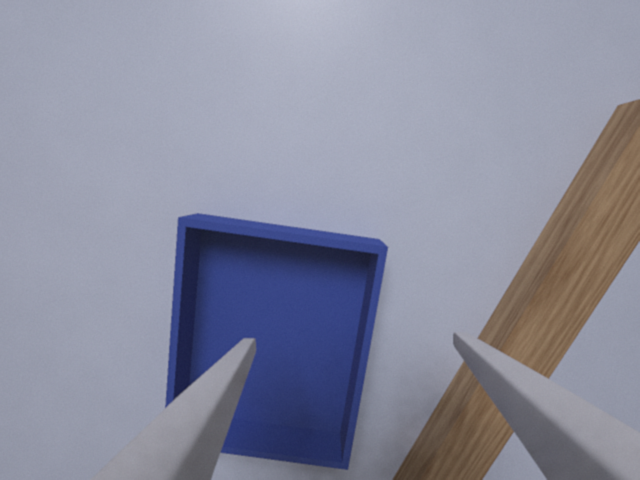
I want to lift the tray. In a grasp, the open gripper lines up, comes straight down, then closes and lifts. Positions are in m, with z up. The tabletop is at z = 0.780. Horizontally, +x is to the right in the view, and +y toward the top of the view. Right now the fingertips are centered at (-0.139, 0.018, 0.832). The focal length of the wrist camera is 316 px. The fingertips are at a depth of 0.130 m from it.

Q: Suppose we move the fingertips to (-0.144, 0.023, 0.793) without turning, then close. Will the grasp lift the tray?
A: Yes.

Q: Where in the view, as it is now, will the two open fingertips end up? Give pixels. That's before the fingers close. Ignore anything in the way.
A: (260, 300) and (413, 295)
